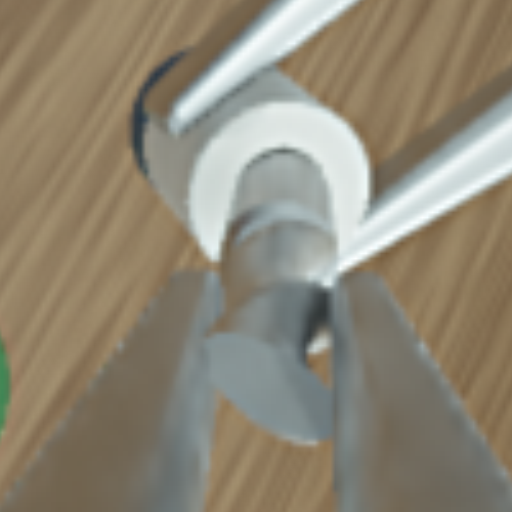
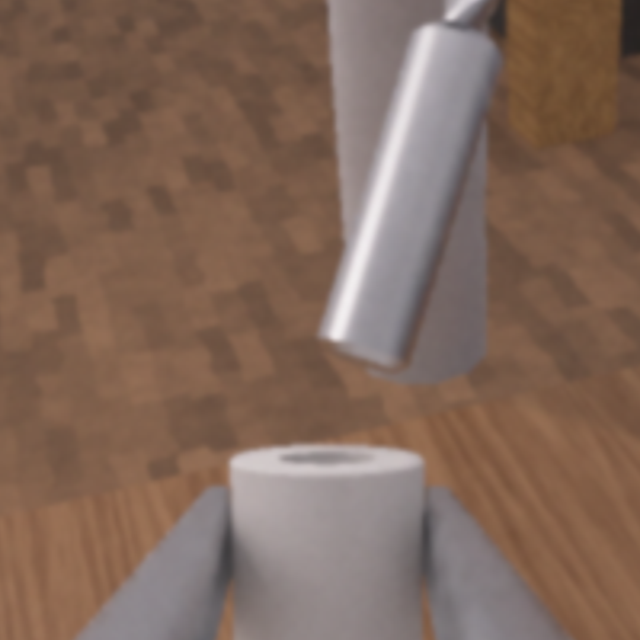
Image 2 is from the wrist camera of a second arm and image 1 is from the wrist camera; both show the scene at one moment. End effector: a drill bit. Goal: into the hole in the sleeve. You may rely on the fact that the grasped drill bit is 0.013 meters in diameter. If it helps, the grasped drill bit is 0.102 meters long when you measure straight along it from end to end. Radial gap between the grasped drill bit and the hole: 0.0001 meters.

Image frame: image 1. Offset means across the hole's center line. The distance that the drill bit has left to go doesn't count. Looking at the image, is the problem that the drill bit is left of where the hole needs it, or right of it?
It's left of it.
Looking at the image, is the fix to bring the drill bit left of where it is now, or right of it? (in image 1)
The fix is to bring it right.
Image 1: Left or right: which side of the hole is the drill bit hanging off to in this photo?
left
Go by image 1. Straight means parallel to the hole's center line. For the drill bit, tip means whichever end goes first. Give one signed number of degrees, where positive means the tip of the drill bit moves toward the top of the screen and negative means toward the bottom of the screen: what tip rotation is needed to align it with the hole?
9.9
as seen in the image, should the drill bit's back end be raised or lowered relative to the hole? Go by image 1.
it should be lowered.
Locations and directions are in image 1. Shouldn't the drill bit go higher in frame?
No
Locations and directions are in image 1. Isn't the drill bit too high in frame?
Yes
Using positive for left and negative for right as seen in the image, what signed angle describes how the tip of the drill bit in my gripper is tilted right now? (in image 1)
-17.2°
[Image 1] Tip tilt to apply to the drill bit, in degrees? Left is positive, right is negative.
+17.2°
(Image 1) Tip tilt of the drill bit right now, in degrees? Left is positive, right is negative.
-17.2°
